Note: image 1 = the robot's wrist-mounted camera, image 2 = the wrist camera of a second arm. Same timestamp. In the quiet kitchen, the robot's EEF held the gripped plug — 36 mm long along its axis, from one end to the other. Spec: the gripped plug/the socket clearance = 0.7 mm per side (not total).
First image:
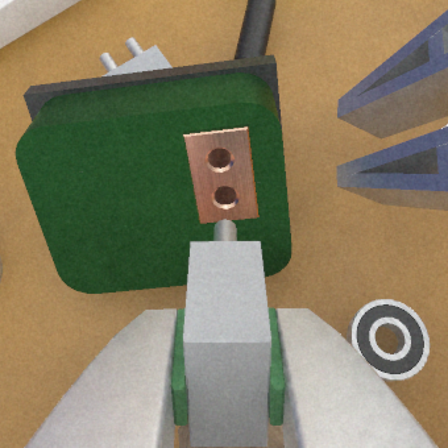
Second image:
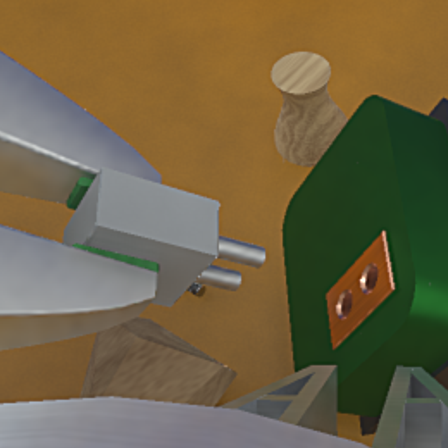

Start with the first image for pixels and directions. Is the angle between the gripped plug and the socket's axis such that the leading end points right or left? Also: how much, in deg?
Right, 0.3°
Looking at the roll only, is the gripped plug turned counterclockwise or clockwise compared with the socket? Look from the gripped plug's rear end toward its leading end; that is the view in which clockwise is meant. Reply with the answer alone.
Clockwise
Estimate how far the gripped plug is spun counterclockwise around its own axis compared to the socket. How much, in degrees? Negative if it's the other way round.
-6.4
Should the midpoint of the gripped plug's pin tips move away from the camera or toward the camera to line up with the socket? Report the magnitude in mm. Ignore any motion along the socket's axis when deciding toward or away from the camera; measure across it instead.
Toward, 0.6 mm
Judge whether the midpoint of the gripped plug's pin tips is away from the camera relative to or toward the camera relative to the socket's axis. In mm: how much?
Away, 0.6 mm
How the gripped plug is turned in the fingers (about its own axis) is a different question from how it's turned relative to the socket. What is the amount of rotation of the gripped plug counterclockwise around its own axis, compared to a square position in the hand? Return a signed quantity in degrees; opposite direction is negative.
0.0
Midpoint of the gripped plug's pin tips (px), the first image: [225, 250]
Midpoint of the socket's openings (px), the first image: [222, 178]
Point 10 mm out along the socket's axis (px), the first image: [222, 201]
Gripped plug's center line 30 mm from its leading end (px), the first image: [227, 367]
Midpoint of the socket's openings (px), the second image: [356, 291]
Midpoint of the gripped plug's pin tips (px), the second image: [248, 269]
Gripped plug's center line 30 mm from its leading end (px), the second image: [108, 234]
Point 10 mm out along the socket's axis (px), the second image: [319, 283]
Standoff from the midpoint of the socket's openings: 27.5 mm
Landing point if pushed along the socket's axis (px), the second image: [355, 294]
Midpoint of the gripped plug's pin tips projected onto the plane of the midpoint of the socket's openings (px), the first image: [223, 180]
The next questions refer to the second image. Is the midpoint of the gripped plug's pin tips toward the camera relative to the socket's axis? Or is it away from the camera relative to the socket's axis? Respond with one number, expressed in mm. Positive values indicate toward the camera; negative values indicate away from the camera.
-0.3
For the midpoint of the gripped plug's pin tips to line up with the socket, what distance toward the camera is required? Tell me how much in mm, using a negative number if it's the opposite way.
+0.3
